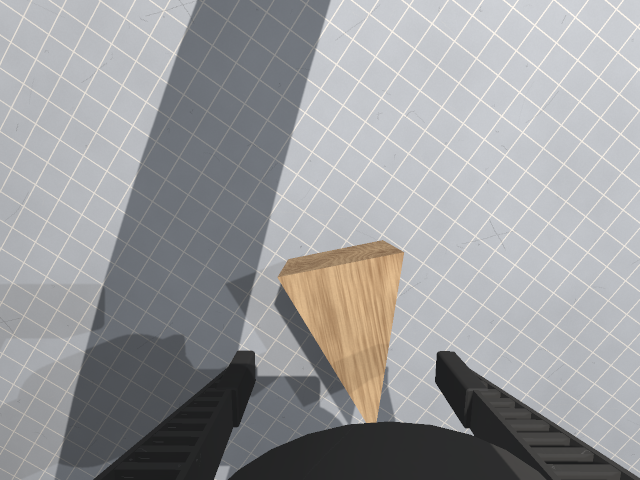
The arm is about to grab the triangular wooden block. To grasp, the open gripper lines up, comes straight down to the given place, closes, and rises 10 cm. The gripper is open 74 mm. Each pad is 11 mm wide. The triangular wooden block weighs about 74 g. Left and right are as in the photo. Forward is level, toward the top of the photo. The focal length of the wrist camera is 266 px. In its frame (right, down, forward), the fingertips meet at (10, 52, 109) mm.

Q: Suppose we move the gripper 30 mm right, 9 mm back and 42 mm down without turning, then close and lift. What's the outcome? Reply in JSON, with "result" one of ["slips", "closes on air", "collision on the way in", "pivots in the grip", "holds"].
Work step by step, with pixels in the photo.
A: Open fingertips: (326, 337) and (456, 337)
Their height above the table: 23 mm
Way in: a finger hits the triangular wooden block at (326, 356).
Answer: {"result": "collision on the way in"}

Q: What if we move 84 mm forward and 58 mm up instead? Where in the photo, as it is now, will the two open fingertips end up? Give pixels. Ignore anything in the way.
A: (146, 85) and (627, 84)

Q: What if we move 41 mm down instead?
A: (273, 323) and (404, 323)
